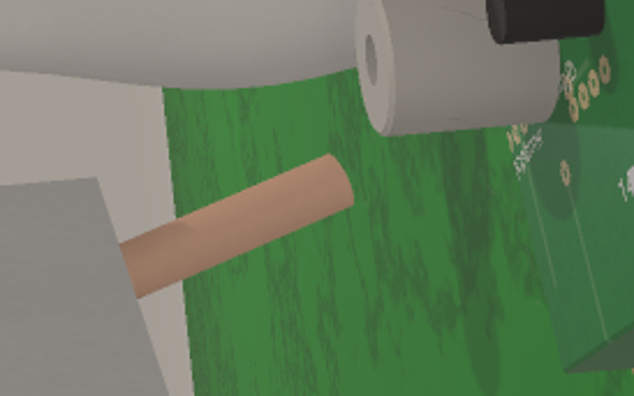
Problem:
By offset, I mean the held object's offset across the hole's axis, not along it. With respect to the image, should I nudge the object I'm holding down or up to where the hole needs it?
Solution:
up
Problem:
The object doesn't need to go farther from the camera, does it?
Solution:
Yes, it does.
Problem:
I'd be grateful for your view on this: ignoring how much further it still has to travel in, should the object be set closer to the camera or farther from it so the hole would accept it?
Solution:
farther
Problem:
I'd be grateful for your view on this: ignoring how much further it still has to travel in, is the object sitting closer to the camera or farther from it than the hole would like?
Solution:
closer
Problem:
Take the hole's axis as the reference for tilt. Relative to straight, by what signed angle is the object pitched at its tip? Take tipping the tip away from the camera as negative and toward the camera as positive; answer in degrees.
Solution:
-9°
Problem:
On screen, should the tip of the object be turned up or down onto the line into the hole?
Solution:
down
